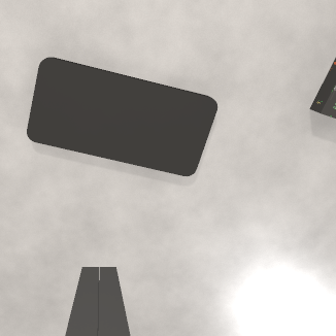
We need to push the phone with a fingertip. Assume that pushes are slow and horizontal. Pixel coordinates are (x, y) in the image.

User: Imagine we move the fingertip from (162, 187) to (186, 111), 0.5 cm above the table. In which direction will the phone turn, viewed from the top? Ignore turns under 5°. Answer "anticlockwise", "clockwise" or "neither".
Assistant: anticlockwise
